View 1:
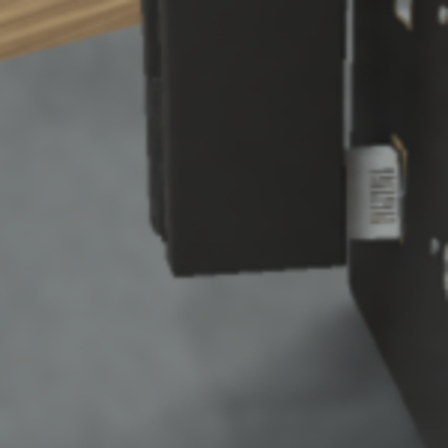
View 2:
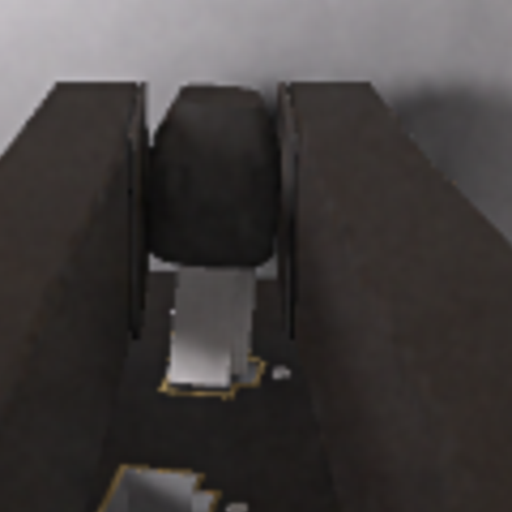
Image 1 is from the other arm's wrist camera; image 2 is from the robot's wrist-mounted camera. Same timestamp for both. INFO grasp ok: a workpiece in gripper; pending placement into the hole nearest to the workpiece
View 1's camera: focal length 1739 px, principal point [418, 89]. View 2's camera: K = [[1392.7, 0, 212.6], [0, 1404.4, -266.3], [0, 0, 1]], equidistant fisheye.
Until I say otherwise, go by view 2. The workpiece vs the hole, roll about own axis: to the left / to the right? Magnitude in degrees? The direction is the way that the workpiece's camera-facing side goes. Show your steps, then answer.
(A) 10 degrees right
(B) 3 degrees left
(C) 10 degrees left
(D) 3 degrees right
Across its leading end, its midline runs from [160, 361] to [236, 366]
Matched to the hole, that would run from [161, 358] to [235, 369]
So it's rolled about 10° to the right
So: A
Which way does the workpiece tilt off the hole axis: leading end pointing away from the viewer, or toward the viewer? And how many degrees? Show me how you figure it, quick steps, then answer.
Leading end at [198, 364]
30 mm back along its center line: [219, 118]
If it were straight, that would be at [197, 119]
The difference has a component of 1.2 px away from the viewer
At about 2.44 px/mm, that's 1.2 / 2.44 = 0.5 mm
Its tail end leans asin(0.5 / 30) = 1° that way, so its leading end points toward the viewer
So: Toward, 1 degree
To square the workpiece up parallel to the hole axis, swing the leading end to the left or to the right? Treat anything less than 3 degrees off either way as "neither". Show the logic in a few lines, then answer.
Leading end at [198, 364]
30 mm back along its center line: [219, 118]
If it were straight, that would be at [197, 119]
The difference has a component of 21.5 px to the right
At about 9.05 px/mm, that's 21.5 / 9.05 = 2.4 mm
Its tail end leans asin(2.4 / 30) = 5° that way, so its leading end points to the left
So: Right
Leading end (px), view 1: [395, 190]
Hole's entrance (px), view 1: [398, 188]
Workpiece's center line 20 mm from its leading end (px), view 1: [252, 198]
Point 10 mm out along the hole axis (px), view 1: [328, 191]
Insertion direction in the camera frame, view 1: [0.97, -0.04, 0.23]
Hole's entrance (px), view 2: [206, 369]
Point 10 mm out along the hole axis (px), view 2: [206, 291]
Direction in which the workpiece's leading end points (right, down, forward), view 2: [-0.08, 1.00, -0.02]
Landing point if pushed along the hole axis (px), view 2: [198, 368]
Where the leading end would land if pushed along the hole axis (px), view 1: [399, 190]
